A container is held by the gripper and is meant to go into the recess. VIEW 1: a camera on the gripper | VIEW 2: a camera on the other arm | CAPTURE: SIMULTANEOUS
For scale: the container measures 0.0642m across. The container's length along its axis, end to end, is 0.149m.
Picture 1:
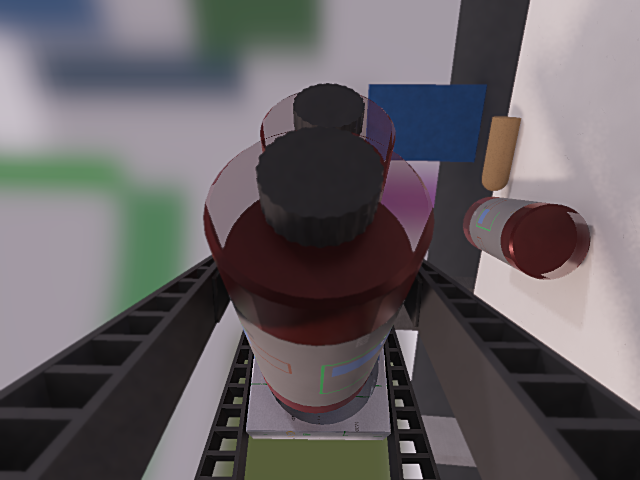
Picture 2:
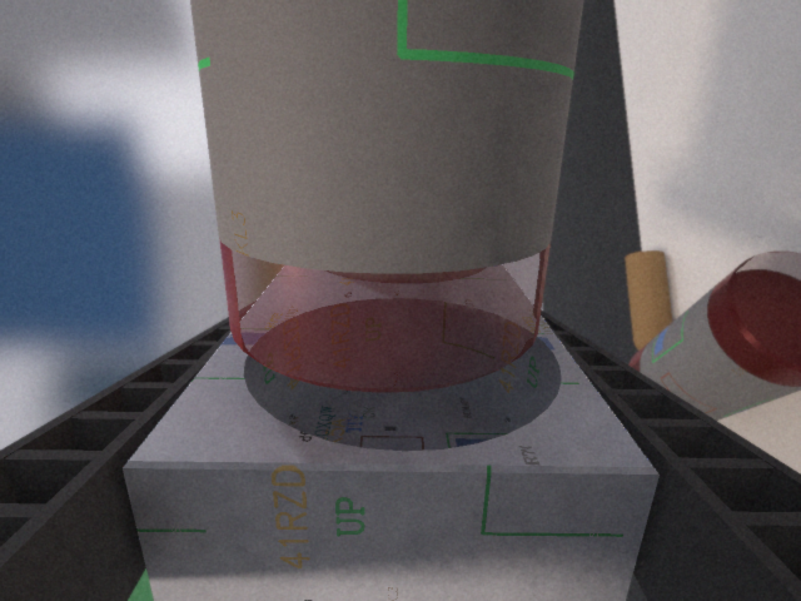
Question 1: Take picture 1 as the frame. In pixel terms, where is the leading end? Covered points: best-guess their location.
[316, 353]
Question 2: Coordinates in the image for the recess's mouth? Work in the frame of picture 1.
[322, 362]
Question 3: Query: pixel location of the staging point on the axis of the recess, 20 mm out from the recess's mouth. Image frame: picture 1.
[323, 352]
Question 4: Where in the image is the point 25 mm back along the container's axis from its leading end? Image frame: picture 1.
[316, 338]
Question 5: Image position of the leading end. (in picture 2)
[386, 318]
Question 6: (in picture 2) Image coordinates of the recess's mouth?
[402, 351]
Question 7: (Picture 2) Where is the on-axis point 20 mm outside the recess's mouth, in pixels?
[404, 262]
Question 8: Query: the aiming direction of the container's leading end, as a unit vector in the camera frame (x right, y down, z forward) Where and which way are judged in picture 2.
[-0.02, 0.93, 0.36]
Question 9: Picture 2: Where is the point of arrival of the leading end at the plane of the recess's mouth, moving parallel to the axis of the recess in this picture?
[385, 344]
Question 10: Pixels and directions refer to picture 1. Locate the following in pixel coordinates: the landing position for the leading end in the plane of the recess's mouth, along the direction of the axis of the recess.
[316, 357]
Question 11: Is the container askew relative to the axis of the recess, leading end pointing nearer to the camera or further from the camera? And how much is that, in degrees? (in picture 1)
0 deg
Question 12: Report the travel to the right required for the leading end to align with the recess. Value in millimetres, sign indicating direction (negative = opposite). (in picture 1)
+3.9
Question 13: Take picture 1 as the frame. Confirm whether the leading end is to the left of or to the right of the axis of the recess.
left
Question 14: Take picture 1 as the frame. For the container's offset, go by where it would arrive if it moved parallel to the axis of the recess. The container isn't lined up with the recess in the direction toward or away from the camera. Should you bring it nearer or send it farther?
Nearer
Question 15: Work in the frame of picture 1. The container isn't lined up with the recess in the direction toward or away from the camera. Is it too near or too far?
Too far
